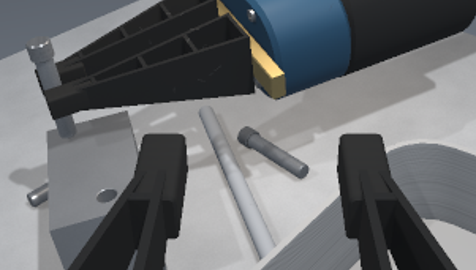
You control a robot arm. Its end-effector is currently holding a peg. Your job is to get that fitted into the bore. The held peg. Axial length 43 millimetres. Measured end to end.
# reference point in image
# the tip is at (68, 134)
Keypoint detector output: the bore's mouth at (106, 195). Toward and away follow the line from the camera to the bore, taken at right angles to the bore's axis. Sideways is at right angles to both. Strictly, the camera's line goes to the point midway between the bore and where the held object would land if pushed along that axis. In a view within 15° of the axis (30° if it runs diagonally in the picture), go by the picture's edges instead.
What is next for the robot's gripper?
Move the peg 6.2 mm to the right and 43.2 mm nearer to the camera. Then guide it straight in.

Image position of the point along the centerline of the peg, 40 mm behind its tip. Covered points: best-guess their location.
(40, 48)

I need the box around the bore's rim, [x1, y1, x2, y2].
[96, 188, 116, 202]

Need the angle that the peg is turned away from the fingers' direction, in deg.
90.0°

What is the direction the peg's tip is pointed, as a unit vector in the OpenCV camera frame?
[0.13, 0.85, 0.52]

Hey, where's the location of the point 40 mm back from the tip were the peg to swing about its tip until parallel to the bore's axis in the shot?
(40, 48)

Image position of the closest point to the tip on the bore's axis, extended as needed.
(104, 188)

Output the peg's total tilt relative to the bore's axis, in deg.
0.0°
